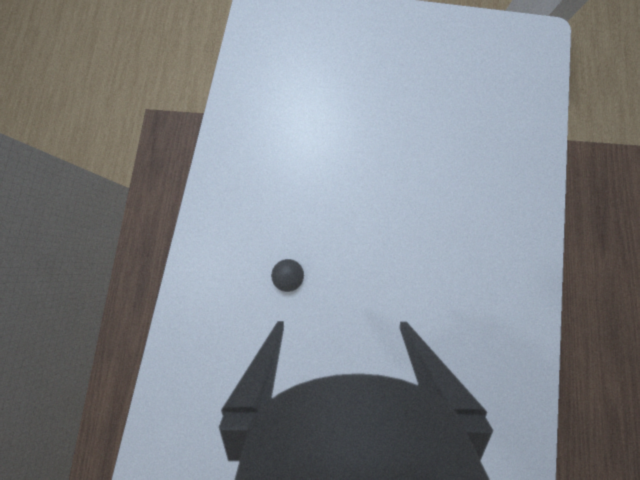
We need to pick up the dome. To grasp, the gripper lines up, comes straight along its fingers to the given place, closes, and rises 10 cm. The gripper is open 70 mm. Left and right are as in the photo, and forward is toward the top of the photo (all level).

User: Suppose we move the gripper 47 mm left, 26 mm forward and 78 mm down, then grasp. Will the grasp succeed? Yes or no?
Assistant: No

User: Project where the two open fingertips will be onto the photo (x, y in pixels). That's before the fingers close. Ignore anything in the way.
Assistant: (249, 277) and (322, 277)

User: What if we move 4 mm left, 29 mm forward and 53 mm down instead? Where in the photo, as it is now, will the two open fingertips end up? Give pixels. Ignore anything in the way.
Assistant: (290, 274) and (373, 274)

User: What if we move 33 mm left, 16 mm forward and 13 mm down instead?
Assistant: (238, 295) and (342, 295)

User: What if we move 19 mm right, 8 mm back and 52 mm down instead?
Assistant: (317, 321) and (403, 321)

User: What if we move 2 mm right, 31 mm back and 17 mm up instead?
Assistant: (281, 393) and (417, 394)

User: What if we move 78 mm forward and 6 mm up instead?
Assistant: (285, 197) and (396, 196)

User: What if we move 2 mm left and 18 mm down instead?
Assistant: (285, 318) and (387, 318)

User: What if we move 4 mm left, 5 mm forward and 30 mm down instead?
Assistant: (285, 308) and (381, 309)
